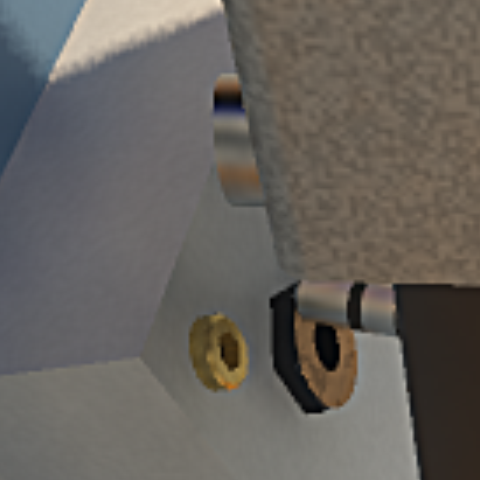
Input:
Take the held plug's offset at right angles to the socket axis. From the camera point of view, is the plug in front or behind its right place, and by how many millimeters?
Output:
In front, 3.4 mm

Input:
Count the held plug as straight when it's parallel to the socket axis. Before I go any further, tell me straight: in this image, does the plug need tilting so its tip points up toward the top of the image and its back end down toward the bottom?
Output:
No

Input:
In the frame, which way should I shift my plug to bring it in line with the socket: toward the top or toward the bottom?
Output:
bottom

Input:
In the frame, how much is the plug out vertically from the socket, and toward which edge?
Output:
3.6 mm, toward the top edge
